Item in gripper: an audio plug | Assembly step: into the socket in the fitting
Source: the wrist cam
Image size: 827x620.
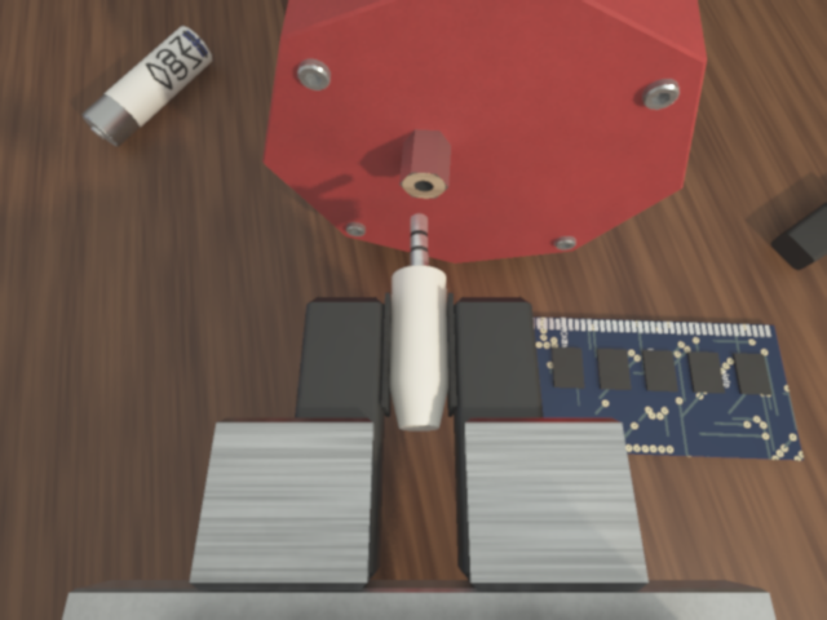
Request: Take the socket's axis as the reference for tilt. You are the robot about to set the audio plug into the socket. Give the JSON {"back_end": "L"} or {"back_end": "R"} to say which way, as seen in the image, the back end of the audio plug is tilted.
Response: {"back_end": "R"}
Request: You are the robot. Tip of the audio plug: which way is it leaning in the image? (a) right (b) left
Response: b
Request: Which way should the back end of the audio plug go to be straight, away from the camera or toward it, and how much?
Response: Away from the camera, 4 degrees.
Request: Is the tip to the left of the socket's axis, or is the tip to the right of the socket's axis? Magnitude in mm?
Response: 0 mm
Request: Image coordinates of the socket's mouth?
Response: (423, 186)
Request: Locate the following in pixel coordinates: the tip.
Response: (419, 216)
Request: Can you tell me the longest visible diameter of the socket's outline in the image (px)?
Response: 20 px
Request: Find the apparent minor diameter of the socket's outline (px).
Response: 12 px
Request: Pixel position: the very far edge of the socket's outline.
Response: (423, 191)
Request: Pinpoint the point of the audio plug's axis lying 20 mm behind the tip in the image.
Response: (419, 307)
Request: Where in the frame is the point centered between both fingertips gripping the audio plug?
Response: (419, 303)
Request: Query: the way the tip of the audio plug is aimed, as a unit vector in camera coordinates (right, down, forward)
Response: [0.00, -0.92, 0.39]
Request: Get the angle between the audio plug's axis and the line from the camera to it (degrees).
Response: 56°
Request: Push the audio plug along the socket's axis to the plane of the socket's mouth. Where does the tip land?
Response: (421, 184)
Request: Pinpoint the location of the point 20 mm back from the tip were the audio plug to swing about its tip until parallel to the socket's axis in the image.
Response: (411, 310)
